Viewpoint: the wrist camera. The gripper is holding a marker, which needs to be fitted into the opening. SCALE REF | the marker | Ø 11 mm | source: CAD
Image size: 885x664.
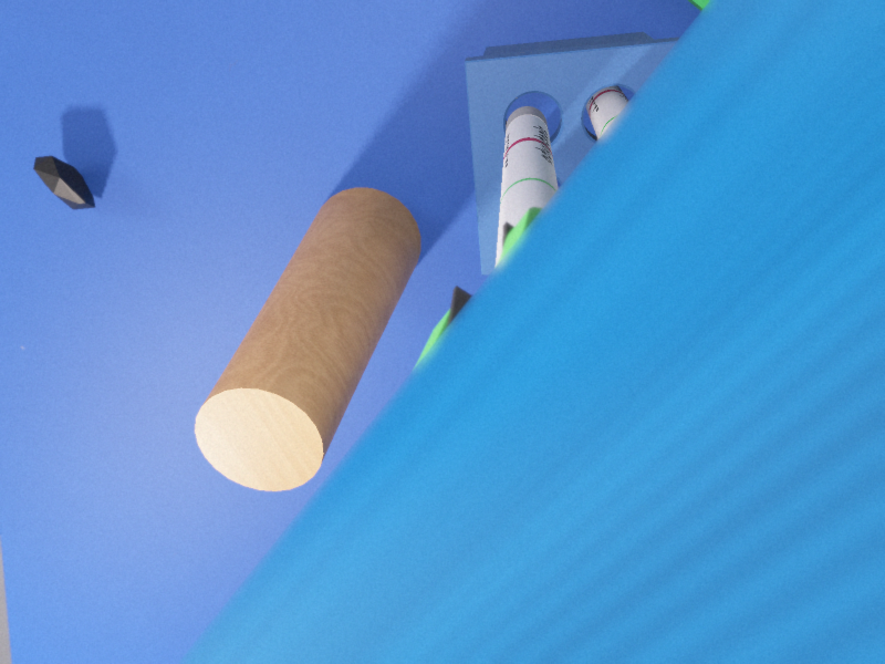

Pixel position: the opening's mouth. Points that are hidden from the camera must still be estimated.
[533, 122]

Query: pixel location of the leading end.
[526, 126]

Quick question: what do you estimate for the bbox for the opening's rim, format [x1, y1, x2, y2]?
[505, 93, 561, 150]

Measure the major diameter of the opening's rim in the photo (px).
58 px

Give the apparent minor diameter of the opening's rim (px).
55 px

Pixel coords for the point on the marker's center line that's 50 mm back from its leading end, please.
[529, 180]

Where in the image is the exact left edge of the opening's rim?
[505, 121]

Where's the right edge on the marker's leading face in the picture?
[543, 127]

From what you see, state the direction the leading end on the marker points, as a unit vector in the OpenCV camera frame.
[0.10, -0.49, 0.87]

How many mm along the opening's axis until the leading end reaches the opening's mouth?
Hard to tell from nearly end-on: probably 0 to 8 mm. A look from the side would settle it.

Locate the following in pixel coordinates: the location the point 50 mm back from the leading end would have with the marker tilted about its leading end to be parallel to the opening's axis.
[527, 183]

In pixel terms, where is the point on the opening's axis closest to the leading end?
[533, 123]

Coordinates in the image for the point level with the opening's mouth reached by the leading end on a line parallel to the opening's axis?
[526, 125]

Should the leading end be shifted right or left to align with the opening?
Right

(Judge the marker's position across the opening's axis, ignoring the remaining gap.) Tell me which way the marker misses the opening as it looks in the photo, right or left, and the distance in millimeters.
Left, 2 millimeters

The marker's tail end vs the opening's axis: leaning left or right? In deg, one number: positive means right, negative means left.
0

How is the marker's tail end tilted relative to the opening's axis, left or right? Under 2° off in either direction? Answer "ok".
ok

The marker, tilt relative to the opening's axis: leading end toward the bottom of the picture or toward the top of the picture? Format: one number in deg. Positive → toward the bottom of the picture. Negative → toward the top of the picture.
1

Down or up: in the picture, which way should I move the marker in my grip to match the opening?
up

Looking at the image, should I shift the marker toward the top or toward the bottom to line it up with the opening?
Shift it toward the top of the image.
